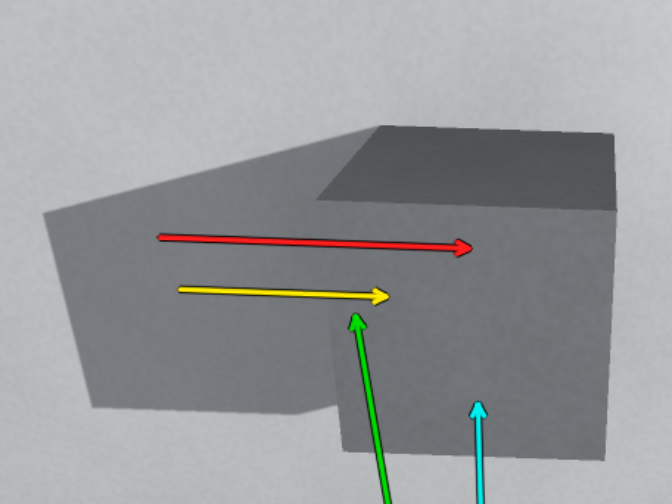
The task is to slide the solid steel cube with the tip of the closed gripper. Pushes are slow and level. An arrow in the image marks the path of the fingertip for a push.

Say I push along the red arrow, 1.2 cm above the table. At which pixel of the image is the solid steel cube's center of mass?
(486, 283)

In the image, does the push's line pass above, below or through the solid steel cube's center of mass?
Above it

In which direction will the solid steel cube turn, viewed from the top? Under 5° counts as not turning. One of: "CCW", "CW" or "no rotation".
CW
